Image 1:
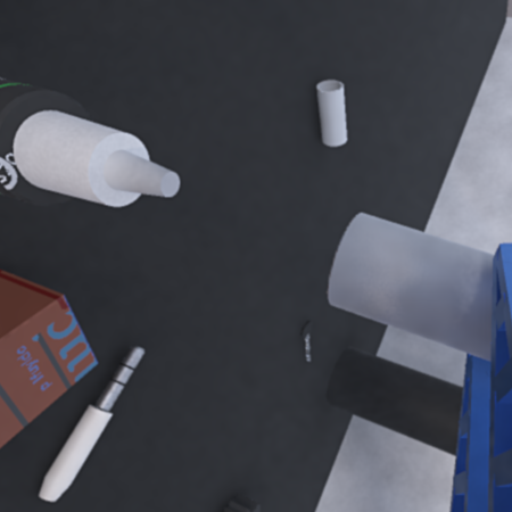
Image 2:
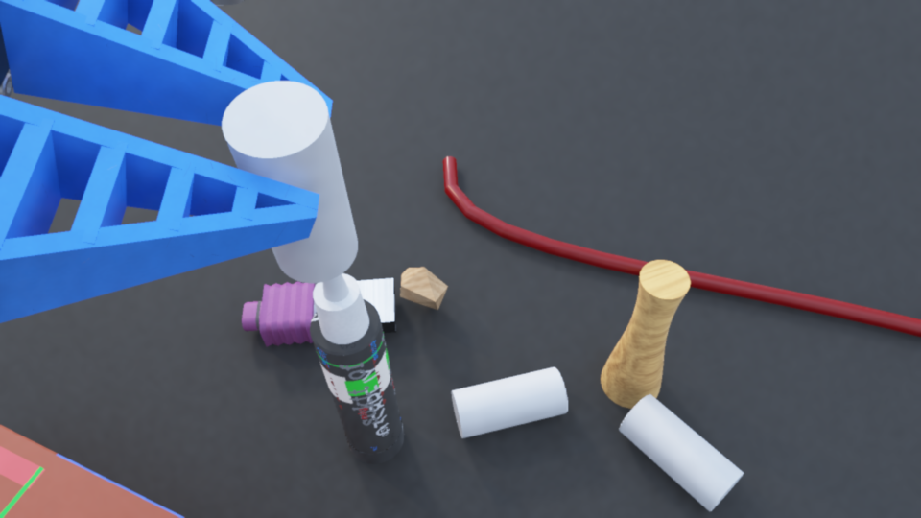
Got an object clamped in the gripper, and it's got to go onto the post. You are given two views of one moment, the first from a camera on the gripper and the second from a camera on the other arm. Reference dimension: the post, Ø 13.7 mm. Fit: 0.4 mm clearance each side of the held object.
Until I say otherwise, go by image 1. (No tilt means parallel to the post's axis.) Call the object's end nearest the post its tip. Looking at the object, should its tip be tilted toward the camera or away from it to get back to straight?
away
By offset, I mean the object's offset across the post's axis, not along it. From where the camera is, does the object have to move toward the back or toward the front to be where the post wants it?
front
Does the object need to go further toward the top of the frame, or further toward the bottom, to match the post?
Further toward the top
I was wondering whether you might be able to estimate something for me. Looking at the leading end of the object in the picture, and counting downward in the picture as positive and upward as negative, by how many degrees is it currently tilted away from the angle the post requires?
-2°
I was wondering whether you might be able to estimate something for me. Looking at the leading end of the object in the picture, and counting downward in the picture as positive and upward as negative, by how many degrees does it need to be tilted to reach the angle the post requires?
+2°
